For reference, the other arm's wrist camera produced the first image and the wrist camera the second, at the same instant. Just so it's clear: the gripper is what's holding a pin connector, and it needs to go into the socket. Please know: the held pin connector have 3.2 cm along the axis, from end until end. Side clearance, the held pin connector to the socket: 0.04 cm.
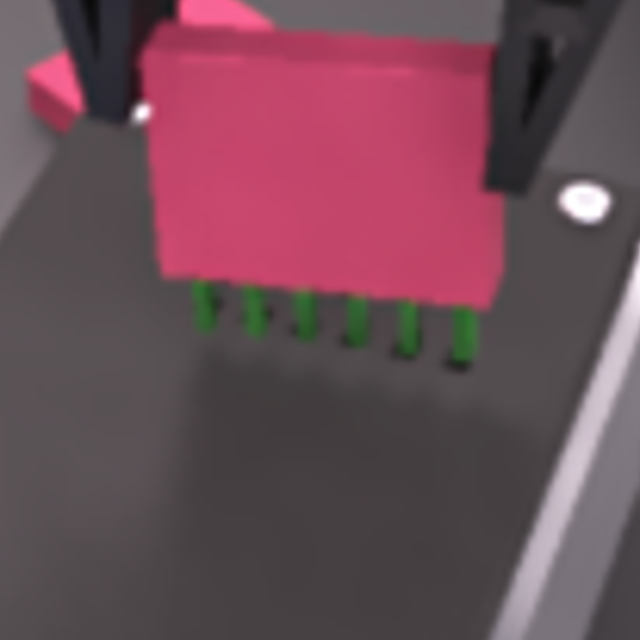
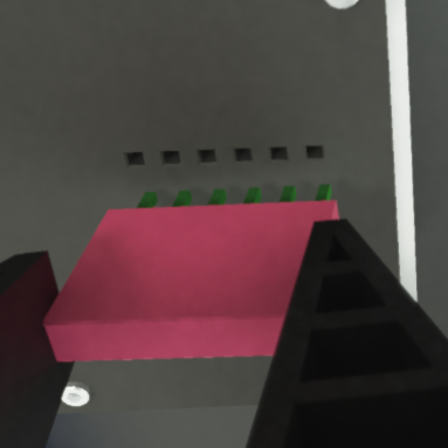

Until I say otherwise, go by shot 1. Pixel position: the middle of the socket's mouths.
[331, 331]
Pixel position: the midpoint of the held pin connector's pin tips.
[333, 340]
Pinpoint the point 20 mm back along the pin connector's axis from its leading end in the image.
[324, 162]
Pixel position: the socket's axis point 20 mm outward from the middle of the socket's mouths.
[335, 171]
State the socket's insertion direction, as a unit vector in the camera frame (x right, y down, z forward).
[0.06, 0.73, 0.68]
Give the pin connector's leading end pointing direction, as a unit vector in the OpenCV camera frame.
[0.11, 0.81, 0.58]
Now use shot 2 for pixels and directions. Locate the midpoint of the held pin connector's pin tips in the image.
[238, 192]
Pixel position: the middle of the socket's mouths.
[225, 156]
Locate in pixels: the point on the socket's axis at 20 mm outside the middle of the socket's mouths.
[206, 249]
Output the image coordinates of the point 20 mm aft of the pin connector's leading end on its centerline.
[203, 277]
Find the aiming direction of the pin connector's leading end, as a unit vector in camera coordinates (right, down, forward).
[0.05, -0.51, 0.86]
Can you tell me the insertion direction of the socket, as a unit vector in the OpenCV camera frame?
[-0.05, -0.59, 0.80]
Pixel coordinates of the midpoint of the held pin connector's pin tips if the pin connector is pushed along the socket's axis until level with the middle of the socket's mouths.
[240, 180]
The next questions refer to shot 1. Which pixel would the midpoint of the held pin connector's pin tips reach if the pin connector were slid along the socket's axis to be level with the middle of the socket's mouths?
[333, 363]
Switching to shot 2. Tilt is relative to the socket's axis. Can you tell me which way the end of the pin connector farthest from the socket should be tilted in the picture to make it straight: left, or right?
Right
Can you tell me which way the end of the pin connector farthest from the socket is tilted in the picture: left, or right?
Left
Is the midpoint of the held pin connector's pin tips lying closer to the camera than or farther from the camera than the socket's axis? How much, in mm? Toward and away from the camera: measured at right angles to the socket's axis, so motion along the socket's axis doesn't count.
3.7 mm farther
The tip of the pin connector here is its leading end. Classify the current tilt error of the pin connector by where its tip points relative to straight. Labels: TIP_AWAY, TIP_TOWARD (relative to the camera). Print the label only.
TIP_AWAY
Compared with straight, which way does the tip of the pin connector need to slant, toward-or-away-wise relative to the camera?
Toward the camera
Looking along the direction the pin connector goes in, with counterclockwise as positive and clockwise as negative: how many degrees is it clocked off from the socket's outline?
4°
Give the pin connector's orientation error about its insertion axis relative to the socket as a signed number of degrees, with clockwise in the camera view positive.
-4°
